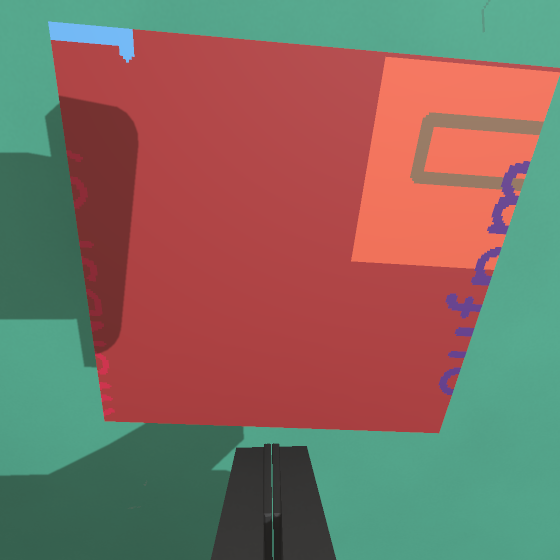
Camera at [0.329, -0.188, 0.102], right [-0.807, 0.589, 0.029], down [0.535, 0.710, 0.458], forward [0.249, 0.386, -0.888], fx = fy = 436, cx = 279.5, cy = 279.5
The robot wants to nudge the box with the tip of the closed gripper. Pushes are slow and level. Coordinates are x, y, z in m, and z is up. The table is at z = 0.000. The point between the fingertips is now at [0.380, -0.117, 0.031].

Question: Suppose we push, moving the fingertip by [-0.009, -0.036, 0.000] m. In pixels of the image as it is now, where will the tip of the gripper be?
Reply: [199, 349]

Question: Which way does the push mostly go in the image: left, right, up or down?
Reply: up

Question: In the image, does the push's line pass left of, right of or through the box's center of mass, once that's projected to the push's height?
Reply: Left of it

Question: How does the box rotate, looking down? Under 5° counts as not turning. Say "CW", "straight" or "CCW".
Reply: CW
